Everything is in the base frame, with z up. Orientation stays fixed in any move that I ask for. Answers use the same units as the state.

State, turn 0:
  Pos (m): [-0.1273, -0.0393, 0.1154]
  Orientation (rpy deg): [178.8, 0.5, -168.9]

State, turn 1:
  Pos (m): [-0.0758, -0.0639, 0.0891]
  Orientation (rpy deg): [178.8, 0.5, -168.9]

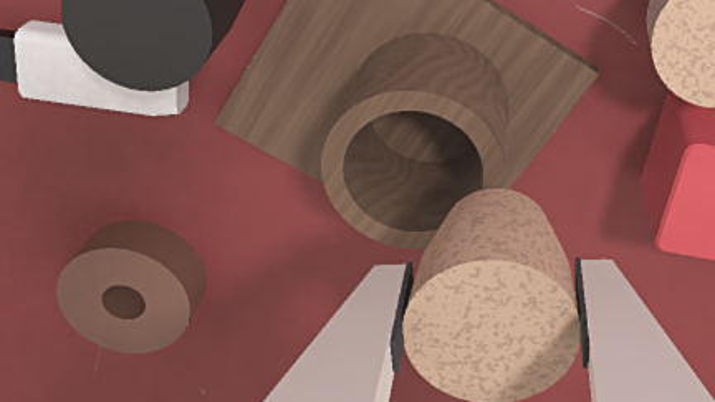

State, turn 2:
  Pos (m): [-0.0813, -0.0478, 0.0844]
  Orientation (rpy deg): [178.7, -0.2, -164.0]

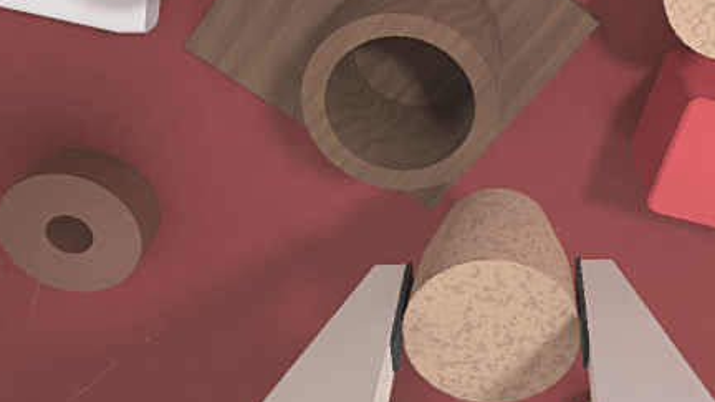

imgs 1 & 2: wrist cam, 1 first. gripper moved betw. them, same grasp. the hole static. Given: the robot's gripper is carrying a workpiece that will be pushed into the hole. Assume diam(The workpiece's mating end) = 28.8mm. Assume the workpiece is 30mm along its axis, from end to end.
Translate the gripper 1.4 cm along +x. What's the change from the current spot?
[0.0140, 0.0000, 0.0000]
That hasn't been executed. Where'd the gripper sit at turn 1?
[-0.0758, -0.0639, 0.0891]
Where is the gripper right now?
[-0.0813, -0.0478, 0.0844]
